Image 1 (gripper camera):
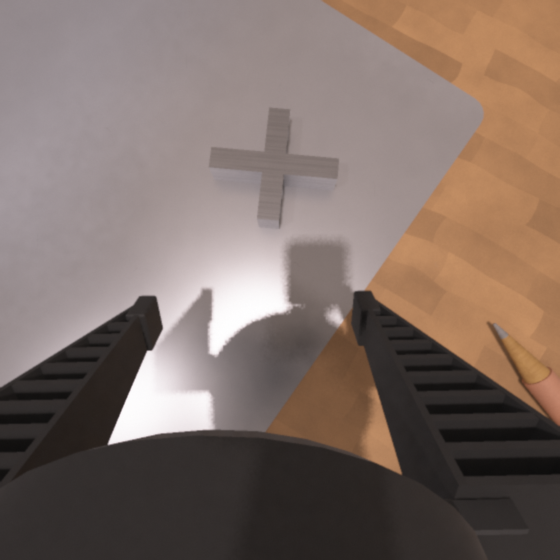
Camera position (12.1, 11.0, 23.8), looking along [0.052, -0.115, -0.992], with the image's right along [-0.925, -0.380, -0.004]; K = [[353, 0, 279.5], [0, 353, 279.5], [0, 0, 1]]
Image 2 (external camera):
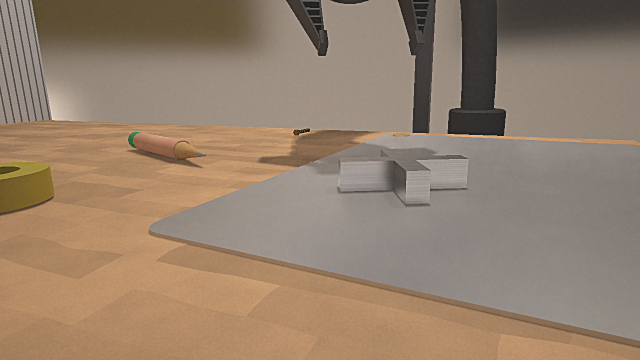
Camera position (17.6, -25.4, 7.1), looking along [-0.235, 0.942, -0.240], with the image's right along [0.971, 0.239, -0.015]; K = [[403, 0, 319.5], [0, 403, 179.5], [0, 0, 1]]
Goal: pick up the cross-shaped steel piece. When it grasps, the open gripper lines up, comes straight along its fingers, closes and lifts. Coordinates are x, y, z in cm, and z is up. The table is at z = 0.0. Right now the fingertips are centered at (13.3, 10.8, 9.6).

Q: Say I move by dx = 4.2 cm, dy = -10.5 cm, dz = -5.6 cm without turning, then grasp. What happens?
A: The fingers miss it, and close on air.

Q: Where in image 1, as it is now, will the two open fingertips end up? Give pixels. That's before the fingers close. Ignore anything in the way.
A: (202, 127) and (330, 124)

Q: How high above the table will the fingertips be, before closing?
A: 4.0 cm
